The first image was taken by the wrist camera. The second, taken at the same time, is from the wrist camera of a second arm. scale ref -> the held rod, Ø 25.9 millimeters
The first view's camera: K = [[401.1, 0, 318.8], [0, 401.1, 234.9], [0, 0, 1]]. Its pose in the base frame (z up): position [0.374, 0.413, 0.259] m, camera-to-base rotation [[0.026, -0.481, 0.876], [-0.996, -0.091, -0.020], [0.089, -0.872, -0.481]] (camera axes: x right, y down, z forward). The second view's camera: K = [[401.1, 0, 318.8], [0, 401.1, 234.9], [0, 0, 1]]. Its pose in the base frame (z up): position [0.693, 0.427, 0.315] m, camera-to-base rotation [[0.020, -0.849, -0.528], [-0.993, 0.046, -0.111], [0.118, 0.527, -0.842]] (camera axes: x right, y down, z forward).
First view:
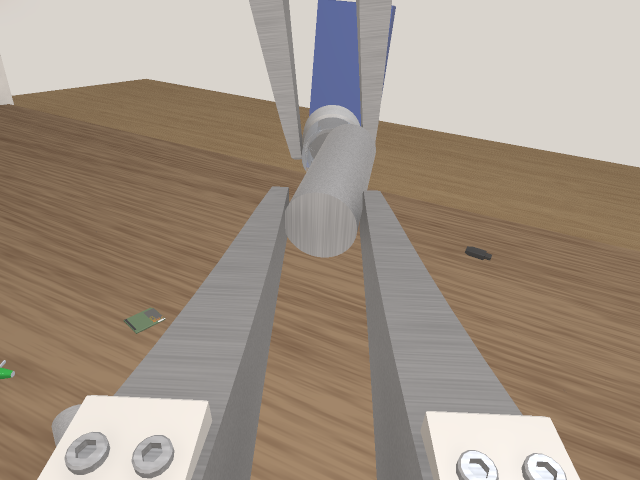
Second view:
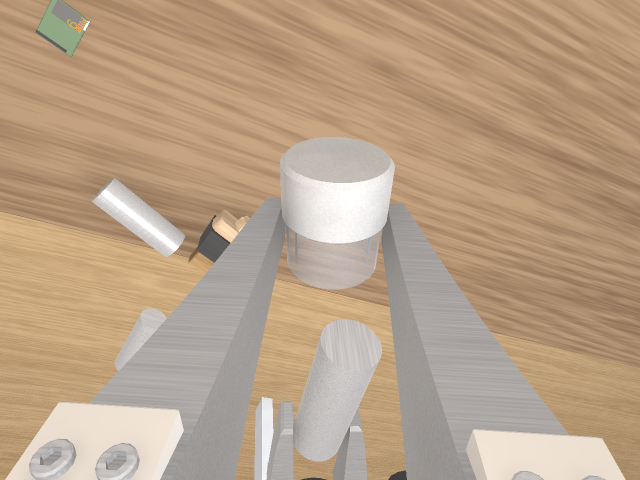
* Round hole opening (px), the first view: x=331, y=158
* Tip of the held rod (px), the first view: x=349, y=149
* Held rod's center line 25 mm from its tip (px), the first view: x=341, y=169
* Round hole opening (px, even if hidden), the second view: x=331, y=259
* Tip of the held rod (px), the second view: x=351, y=343
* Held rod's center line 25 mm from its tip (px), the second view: x=337, y=379
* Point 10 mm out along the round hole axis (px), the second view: x=330, y=277
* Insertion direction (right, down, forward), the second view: [0.03, -0.81, -0.59]
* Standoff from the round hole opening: 31 mm
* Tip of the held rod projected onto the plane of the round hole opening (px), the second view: x=357, y=289
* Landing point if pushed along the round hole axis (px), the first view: x=347, y=129
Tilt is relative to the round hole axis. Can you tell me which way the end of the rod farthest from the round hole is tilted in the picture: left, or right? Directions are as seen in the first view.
Left
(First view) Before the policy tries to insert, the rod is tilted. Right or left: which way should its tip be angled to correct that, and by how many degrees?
Left, 10 degrees
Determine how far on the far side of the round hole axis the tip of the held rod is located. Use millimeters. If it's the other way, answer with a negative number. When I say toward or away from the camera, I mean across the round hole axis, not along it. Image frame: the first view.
-17
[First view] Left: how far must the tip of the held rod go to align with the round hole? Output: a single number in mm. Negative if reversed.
+10
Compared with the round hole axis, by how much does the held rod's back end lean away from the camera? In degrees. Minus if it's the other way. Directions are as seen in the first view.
-1
